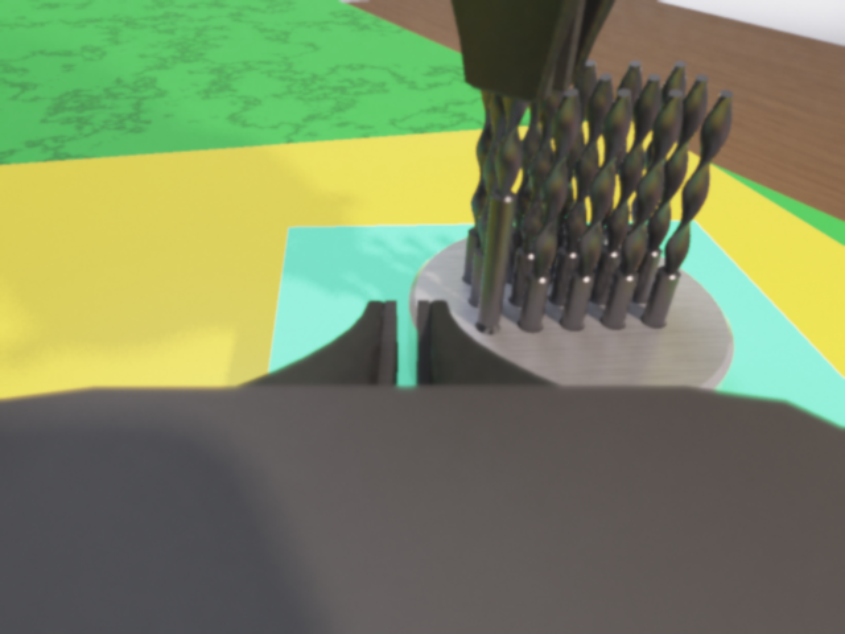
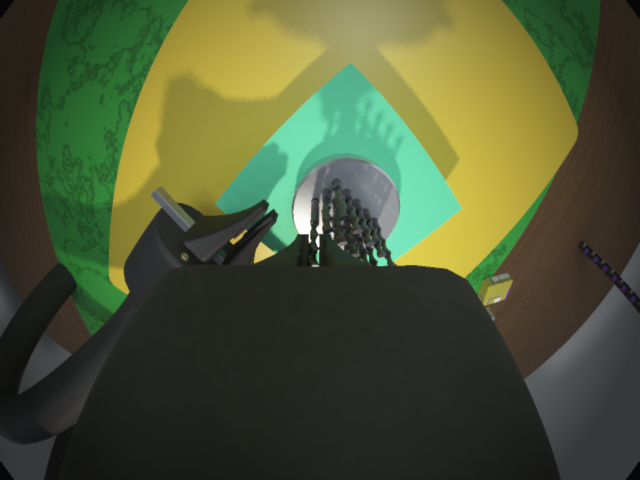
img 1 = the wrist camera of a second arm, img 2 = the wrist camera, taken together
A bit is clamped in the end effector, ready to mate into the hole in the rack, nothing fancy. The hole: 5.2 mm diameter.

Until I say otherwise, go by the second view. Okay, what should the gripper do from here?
It's lined up and straight, so push it straight in.
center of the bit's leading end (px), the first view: (488, 321)
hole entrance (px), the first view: (488, 326)
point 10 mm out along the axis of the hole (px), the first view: (492, 287)
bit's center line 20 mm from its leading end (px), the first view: (498, 238)
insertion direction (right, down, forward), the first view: [-0.04, 0.80, 0.60]
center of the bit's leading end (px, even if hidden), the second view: (315, 202)
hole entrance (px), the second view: (315, 202)
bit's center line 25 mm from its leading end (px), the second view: (314, 220)
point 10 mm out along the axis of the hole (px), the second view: (315, 208)
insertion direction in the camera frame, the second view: [0.00, -0.52, 0.85]
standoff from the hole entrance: 0.0014 m
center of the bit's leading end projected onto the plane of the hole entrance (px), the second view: (315, 202)
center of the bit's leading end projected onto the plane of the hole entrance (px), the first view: (488, 326)
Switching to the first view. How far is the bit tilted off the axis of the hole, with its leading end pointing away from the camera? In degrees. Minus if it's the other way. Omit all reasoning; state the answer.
0
